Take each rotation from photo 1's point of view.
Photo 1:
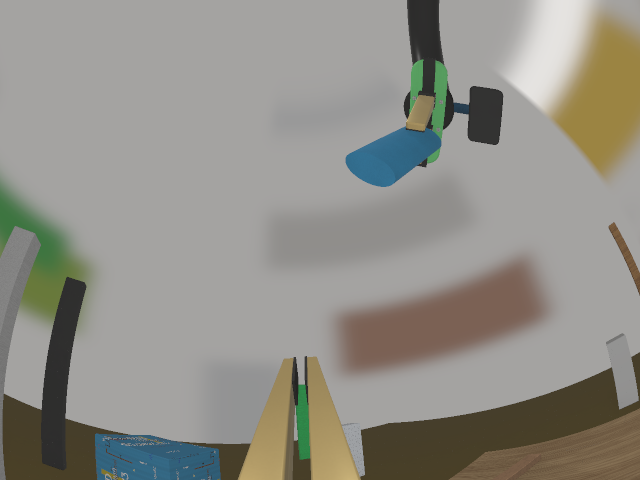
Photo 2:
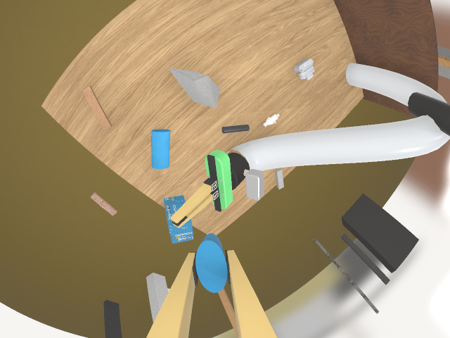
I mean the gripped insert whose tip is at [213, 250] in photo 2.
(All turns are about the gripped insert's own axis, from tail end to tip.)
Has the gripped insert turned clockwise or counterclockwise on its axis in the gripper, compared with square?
clockwise

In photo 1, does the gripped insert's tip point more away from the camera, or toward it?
toward
